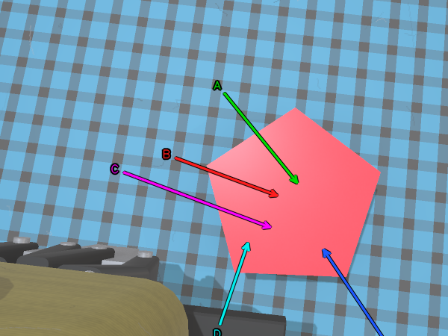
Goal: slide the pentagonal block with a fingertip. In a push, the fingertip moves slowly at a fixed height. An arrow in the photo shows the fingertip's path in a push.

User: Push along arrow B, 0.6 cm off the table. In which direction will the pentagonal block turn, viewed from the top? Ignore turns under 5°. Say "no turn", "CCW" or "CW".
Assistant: no turn

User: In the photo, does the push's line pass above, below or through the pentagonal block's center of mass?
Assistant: Through it

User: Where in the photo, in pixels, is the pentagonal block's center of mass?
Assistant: (290, 198)

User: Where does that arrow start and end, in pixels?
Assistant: From (175, 158) to (276, 195)
